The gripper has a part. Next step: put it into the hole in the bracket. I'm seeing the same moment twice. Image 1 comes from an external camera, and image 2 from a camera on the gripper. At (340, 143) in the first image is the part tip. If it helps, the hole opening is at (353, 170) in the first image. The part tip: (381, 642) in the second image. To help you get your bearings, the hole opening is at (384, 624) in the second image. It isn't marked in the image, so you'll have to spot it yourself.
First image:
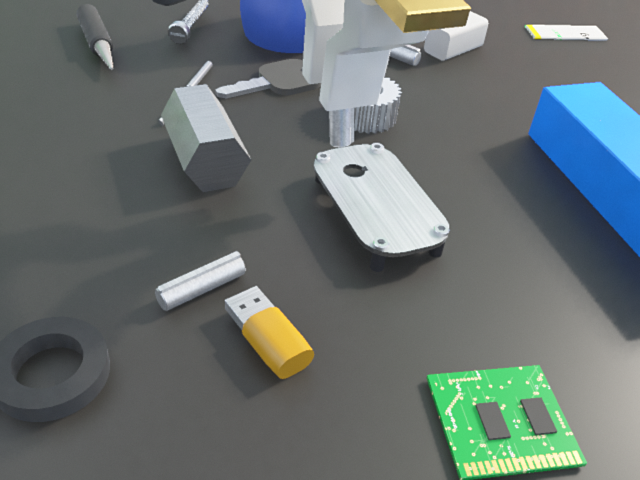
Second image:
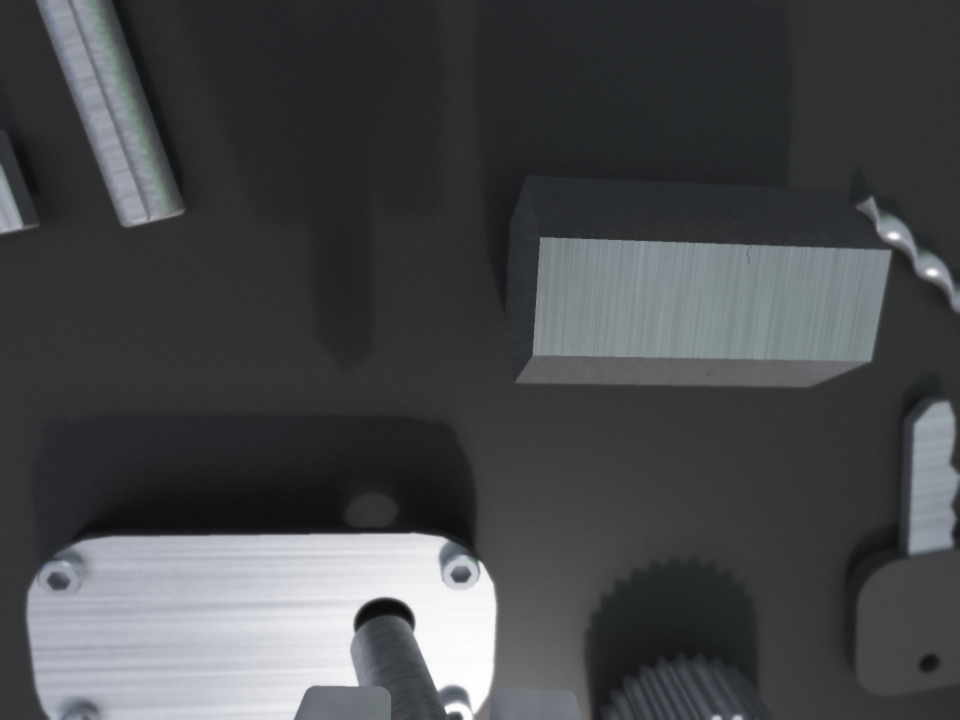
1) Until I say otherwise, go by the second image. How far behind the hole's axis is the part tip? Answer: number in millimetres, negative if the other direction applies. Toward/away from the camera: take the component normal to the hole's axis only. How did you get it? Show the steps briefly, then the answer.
The second image: leading end at (381, 642), hole at (384, 624)
The first image: leading end at (340, 143), hole at (353, 170)
Let g be the gap along the axis, d the offset away from the second image's camera, and s the offset to the right in the second image
s ≈ -0.3 mm
In the second image it looks 2.1 mm out along the axis: 0.57 g + 0.82 d = 2.1
In the first image it looks 9.4 mm out along the axis: 0.81 g + 0.26 d + 0.52 s = 9.4
Solving: g = 14.1 mm, d = -7.3 mm
Answer: -7.3
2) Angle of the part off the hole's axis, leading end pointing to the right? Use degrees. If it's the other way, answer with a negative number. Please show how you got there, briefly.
Leading end at (381, 642)
10 mm back along its center line: (400, 697)
If it were straight, that would be at (378, 700)
The difference has a component of 21.4 px to the right
At about 9.17 px/mm, that's 21.4 / 9.17 = 2.3 mm
Its tail end leans asin(2.3 / 10) = 13° that way, so its leading end points to the left
Answer: -13
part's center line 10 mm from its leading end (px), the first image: (339, 118)
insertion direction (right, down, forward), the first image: [-0.07, 0.74, 0.67]
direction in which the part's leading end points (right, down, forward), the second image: [-0.33, -0.23, 0.91]
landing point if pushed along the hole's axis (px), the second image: (385, 579)
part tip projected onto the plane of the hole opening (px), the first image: (337, 173)
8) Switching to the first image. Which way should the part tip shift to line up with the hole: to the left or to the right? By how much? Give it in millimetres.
right, 6.4 mm
